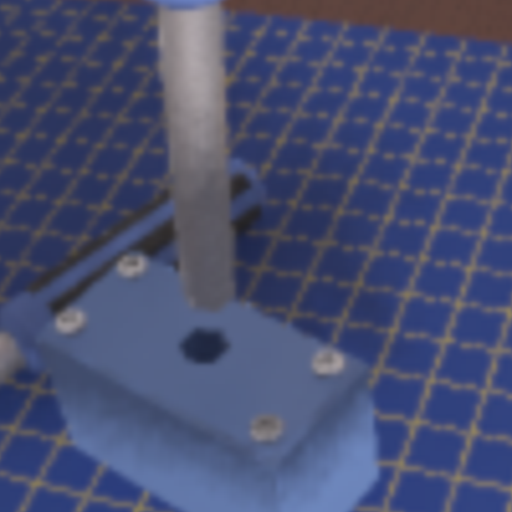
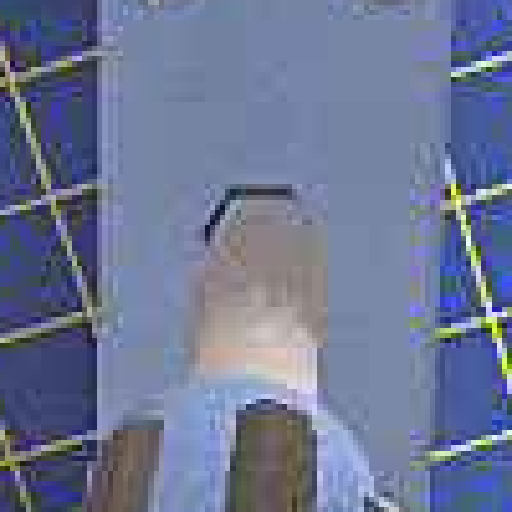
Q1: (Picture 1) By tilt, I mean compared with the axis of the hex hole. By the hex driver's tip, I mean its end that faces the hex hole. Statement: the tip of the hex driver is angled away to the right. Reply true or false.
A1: false
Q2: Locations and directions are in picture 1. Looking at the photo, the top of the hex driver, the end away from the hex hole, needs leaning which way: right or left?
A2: left
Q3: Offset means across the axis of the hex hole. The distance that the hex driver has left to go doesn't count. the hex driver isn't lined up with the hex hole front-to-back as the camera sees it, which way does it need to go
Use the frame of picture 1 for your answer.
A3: back, away from the camera
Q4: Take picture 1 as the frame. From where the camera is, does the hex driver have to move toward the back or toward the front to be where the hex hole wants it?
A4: back
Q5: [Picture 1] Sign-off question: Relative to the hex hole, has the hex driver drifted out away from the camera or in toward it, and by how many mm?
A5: In toward the camera, 2.9 mm
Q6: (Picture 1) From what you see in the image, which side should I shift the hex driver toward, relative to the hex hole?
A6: The left
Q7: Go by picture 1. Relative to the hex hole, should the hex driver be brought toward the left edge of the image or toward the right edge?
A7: It should be brought toward the left edge.
